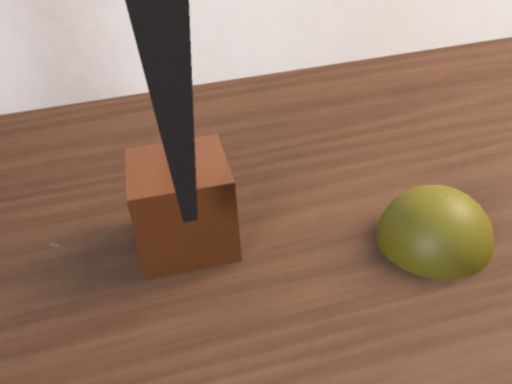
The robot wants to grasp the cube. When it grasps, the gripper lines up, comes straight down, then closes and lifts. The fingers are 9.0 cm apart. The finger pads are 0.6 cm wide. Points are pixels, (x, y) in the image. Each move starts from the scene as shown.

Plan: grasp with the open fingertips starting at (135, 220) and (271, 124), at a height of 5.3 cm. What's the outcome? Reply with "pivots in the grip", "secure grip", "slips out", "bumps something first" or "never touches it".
never touches it

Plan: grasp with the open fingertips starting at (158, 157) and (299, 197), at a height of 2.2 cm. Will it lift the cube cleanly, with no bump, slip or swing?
No

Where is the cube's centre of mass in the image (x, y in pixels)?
(183, 204)

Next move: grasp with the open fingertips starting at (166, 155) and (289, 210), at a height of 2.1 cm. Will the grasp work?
No

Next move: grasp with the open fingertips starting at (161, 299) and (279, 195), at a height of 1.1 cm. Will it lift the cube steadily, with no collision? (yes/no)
no

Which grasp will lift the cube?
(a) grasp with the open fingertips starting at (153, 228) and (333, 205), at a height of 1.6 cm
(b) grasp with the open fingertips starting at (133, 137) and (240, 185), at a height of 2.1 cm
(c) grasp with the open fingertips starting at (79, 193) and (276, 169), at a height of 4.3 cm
(c)

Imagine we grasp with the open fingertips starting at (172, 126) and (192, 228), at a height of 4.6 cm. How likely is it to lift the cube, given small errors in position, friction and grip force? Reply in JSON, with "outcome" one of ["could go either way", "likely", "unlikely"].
{"outcome": "could go either way"}
